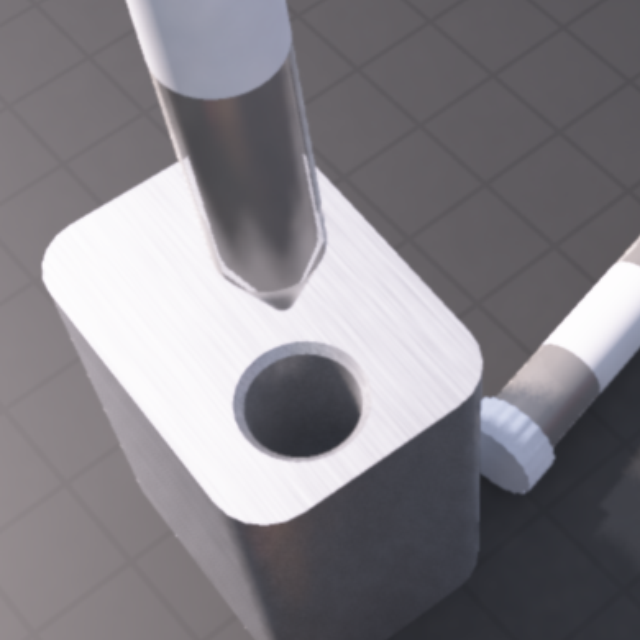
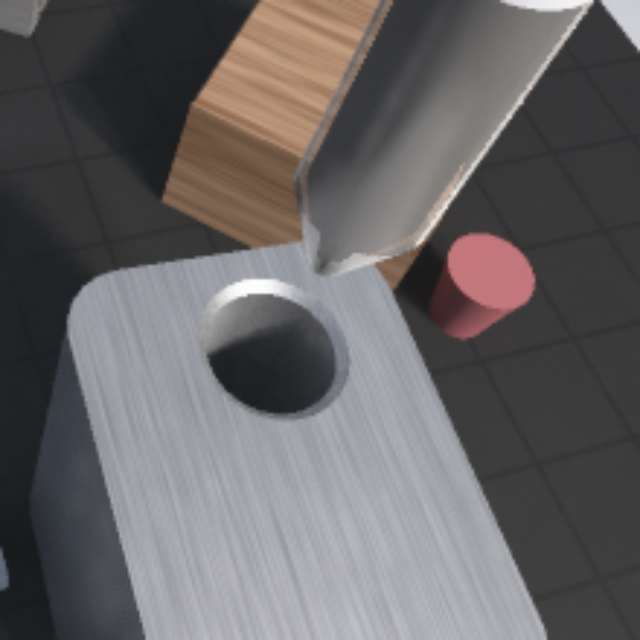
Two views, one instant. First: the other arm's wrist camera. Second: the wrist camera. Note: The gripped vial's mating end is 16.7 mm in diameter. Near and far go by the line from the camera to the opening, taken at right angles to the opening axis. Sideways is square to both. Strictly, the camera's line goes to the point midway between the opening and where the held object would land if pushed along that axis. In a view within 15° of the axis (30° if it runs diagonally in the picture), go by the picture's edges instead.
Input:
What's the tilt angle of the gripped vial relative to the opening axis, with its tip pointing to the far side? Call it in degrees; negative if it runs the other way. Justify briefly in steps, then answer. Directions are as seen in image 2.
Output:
Tip at [324, 262]
30 mm back along its center line: [410, 117]
If it were straight, that would be at [404, 120]
The difference has a component of 5.8 px to the far side
At about 6.8 px/mm, that's 5.8 / 6.8 = 0.9 mm
Its tail end leans asin(0.9 / 30) = 2° that way, so its tip points to the near side
Answer: -2
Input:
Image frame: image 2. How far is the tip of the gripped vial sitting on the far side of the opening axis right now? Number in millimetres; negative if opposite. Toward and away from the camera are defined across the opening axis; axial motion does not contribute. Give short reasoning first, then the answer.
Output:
Image 2: tip at [324, 262], opening at [273, 346]
Image 1: tip at [282, 299], opening at [302, 400]
Let g be the gap along the axis, d the offset away from image 2's camera, and s the offset to the right in image 2
s ≈ 0.4 mm
In image 2 it looks 12.7 mm out along the axis: 0.51 g + 0.86 d = 12.7
In image 1 it looks 15.4 mm out along the axis: 0.5 g - 0.81 d + 0.29 s = 15.4
Solving: g = 27.8 mm, d = -1.7 mm
Answer: -1.7
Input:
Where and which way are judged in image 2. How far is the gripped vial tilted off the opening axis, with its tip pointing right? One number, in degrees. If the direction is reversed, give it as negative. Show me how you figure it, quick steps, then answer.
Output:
Tip at [324, 262]
30 mm back along its center line: [410, 117]
If it were straight, that would be at [404, 120]
The difference has a component of 4.2 px right
At about 9.66 px/mm, that's 4.2 / 9.66 = 0.4 mm
Its tail end leans asin(0.4 / 30) = 1° that way, so its tip points left
Answer: -1
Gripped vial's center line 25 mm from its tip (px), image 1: [257, 198]
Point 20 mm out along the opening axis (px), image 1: [288, 335]
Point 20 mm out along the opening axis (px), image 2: [310, 280]
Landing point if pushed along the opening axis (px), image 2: [271, 356]
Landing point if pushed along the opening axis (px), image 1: [301, 391]
